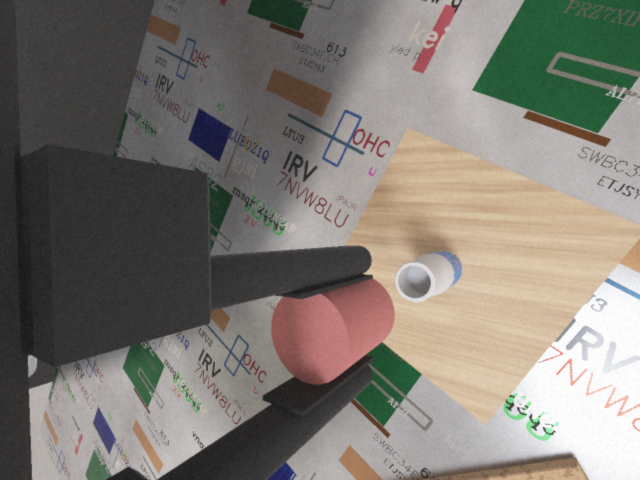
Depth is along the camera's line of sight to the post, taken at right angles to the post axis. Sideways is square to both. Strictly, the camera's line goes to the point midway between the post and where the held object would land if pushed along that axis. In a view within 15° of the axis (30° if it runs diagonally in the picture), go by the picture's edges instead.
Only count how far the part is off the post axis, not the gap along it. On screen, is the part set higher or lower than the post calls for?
lower
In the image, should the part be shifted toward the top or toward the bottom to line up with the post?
Toward the top
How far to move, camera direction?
6.6 mm toward the camera.
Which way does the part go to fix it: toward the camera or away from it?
Toward the camera, 6.6 mm.
